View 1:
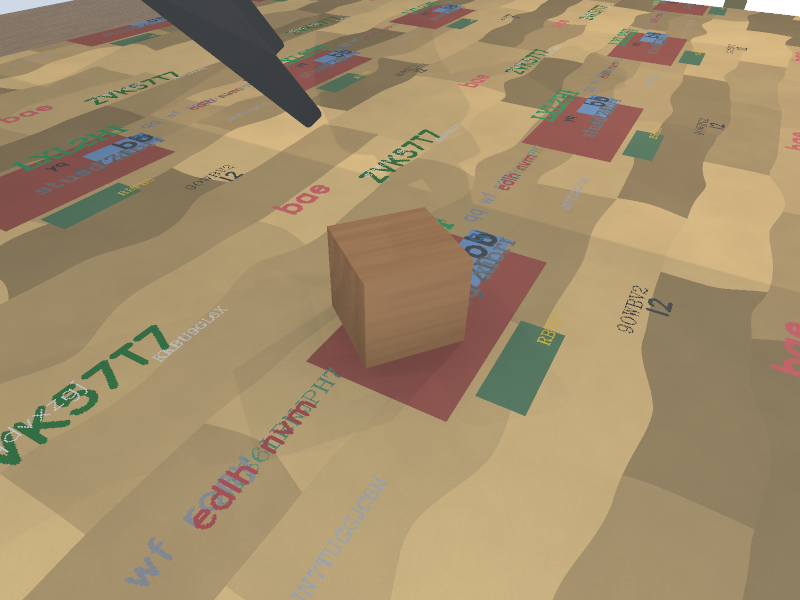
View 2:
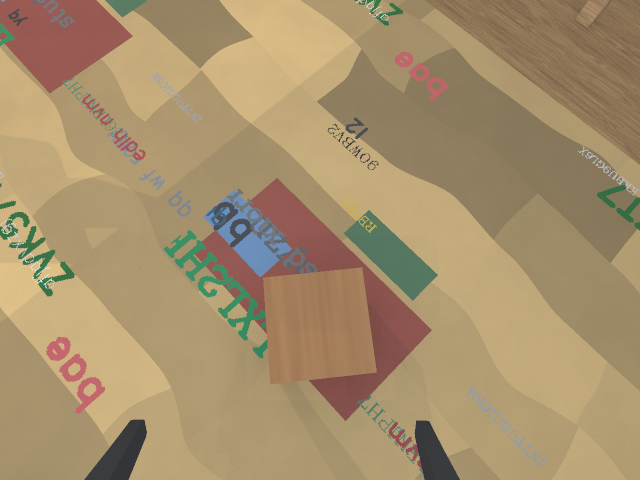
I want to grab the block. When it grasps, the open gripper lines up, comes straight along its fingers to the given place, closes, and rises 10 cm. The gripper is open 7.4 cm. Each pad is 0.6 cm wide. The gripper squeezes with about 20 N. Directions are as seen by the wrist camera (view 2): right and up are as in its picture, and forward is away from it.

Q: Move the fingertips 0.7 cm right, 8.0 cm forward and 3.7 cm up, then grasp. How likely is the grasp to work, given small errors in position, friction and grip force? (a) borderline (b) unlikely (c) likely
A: a
